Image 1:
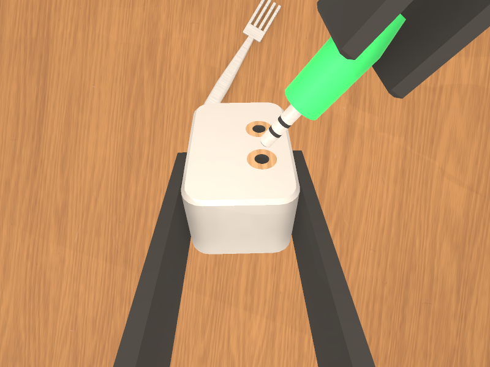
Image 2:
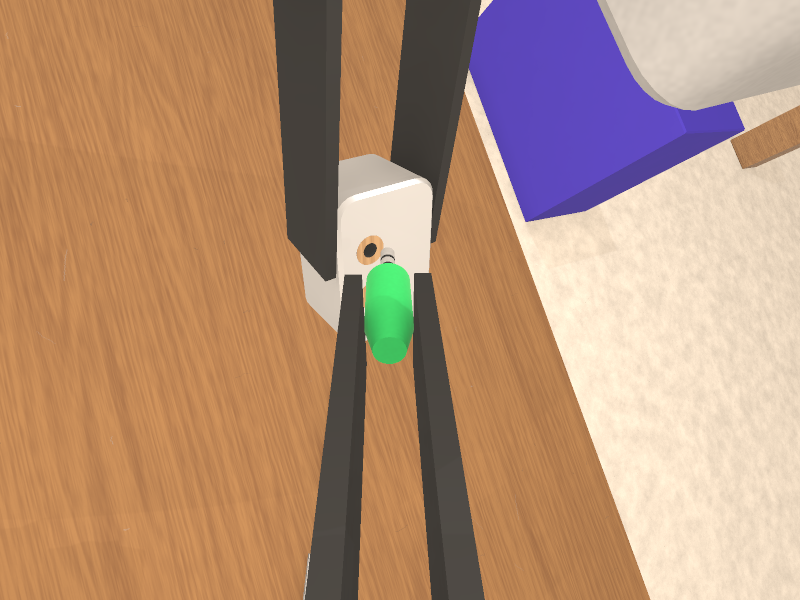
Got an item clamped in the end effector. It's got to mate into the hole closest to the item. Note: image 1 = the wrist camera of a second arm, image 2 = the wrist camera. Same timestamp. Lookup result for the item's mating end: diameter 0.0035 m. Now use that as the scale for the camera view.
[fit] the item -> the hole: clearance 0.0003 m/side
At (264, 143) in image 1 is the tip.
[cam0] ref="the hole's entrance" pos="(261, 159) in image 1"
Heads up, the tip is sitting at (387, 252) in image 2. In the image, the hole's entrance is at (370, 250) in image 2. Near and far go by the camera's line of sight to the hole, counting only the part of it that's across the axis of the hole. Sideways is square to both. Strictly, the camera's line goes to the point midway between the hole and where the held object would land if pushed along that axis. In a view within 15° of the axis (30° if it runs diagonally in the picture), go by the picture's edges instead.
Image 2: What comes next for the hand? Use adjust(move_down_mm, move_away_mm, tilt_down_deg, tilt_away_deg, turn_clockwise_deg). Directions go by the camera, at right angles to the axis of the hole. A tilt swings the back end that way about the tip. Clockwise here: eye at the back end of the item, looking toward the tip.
adjust(2.1, 2.3, -23, 27, 0)
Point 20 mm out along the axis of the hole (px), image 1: (265, 94)
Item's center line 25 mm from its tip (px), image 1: (337, 65)
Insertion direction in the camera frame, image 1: [0.00, 0.69, 0.72]
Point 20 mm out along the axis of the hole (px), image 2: (416, 284)
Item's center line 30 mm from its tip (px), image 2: (389, 324)
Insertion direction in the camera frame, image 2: [-0.59, -0.47, 0.65]
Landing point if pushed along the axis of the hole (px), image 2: (369, 239)
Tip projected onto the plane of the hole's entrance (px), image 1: (262, 166)
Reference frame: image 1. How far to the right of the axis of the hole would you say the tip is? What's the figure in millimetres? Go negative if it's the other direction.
+0.4
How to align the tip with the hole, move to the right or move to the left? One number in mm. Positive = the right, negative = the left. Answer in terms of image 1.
-0.4
